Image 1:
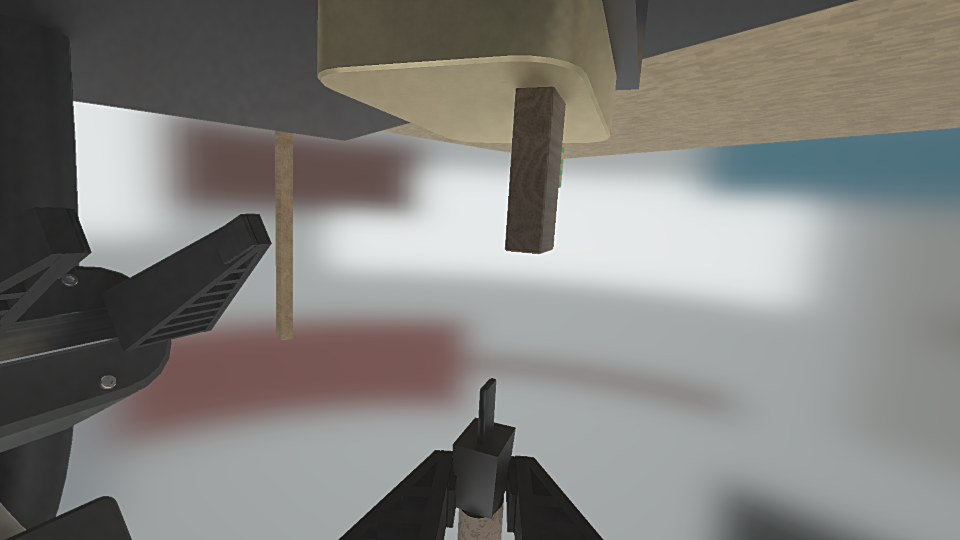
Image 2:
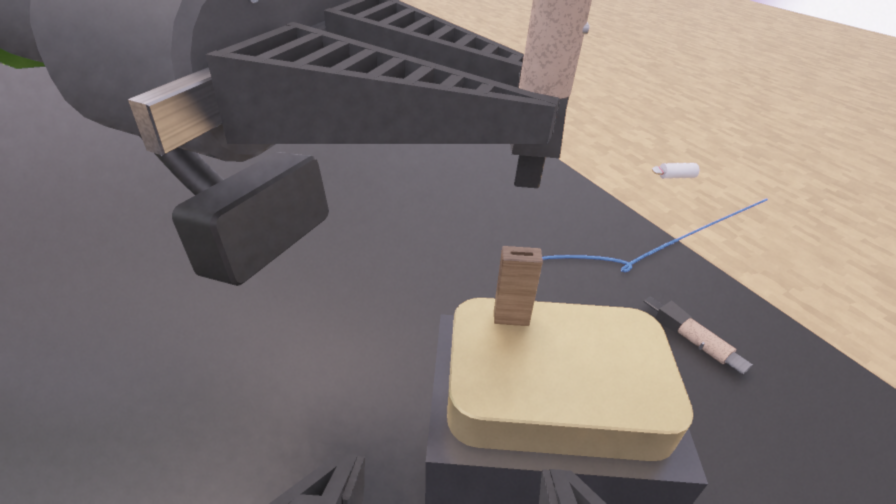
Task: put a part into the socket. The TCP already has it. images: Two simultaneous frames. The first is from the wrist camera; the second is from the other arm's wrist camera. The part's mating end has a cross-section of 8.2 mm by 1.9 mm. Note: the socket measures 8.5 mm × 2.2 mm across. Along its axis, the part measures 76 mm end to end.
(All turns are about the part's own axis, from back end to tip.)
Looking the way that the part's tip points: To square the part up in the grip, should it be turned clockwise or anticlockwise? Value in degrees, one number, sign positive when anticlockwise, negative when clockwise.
-19
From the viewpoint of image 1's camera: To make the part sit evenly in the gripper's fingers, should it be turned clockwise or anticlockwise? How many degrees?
19° anticlockwise
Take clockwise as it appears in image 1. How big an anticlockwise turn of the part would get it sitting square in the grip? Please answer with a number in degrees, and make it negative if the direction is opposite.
19
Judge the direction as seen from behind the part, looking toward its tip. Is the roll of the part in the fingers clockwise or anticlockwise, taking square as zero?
anticlockwise
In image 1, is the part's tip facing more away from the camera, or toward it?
toward
